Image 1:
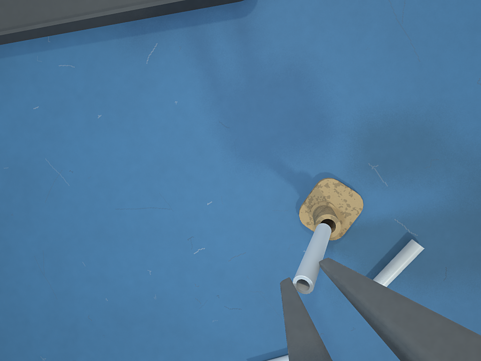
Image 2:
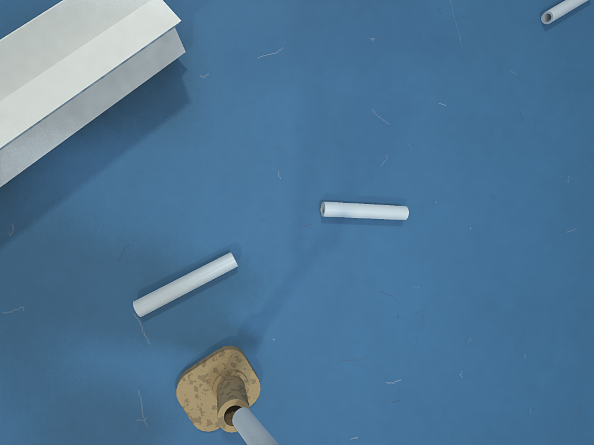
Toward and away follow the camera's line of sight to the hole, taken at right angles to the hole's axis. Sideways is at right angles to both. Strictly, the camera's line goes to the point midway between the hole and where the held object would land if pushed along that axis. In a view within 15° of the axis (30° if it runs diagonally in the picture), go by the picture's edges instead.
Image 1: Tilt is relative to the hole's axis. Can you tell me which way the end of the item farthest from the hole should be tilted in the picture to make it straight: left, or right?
Right
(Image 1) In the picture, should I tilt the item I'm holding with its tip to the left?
Yes
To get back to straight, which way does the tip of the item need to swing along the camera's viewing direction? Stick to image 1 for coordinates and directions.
Away from the camera
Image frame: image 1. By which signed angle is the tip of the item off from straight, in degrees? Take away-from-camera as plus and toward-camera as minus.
-4°
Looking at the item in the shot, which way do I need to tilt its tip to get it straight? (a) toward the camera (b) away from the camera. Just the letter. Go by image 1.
b
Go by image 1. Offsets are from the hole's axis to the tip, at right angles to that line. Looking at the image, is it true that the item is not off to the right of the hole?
Yes
